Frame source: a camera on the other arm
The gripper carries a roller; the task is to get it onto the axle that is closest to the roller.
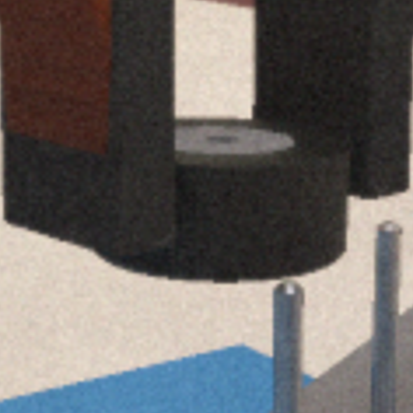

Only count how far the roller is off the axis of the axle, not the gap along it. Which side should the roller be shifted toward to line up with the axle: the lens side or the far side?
the far side
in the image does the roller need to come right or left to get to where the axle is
right
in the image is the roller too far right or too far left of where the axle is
too far left
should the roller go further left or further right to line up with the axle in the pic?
further right
